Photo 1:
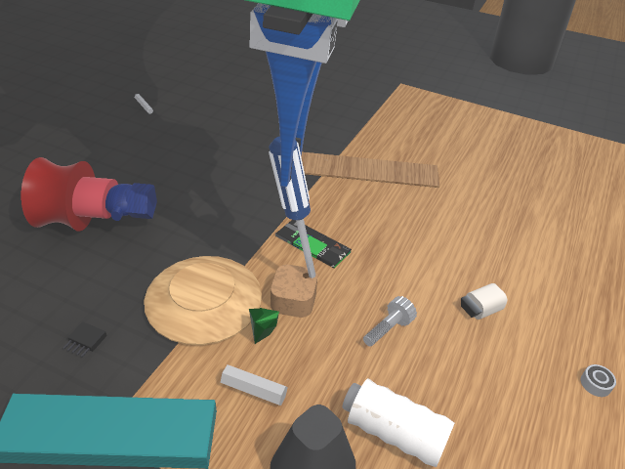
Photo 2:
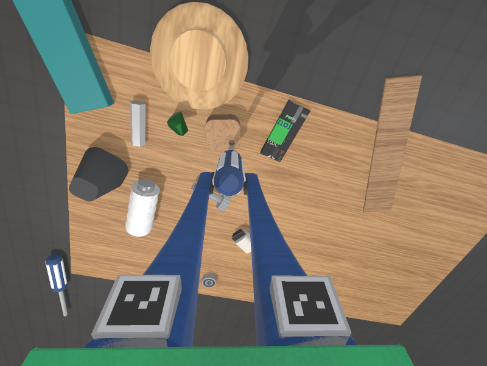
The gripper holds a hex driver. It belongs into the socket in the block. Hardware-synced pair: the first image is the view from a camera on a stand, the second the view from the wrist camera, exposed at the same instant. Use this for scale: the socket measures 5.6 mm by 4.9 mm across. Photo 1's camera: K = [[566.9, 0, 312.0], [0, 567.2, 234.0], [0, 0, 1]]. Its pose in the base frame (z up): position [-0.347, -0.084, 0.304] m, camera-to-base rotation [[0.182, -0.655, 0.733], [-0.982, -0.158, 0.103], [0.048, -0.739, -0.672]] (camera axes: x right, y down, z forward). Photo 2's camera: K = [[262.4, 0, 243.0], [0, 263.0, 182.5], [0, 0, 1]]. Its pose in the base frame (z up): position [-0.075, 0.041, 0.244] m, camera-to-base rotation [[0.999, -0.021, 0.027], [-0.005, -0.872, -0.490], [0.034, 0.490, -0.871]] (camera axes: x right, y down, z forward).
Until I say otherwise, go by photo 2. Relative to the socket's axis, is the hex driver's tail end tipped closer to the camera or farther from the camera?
Closer
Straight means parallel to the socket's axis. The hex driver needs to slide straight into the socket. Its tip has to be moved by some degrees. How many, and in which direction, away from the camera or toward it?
12 degrees, toward the camera.
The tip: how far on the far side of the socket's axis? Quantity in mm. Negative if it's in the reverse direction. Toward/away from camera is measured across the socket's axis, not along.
4.5
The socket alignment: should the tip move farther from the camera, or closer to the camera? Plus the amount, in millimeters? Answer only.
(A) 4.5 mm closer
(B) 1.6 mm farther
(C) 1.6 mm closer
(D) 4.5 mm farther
A
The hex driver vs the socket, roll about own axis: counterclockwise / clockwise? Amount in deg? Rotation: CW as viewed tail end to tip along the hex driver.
Hard to tell from this view: somewhere between 31 deg clockwise and 13 deg counterclockwise. A closer look or another angle would help.
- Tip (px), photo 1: [312, 276]
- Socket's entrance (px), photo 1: [306, 275]
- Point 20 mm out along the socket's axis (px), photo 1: [307, 254]
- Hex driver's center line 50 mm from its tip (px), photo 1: [299, 220]
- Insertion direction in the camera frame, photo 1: [-0.05, 0.74, 0.67]
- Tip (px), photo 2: [231, 147]
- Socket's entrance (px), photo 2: [231, 142]
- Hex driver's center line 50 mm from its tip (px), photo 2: [230, 159]
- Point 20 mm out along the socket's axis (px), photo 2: [231, 151]
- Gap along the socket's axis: 0.5 mm
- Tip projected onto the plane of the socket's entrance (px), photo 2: [231, 147]
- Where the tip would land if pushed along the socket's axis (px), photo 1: [312, 276]
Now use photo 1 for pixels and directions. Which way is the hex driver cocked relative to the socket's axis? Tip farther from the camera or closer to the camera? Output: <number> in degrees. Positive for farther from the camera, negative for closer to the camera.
-2
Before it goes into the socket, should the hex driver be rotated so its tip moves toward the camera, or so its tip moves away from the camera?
It should be rotated so its tip moves away from the camera.
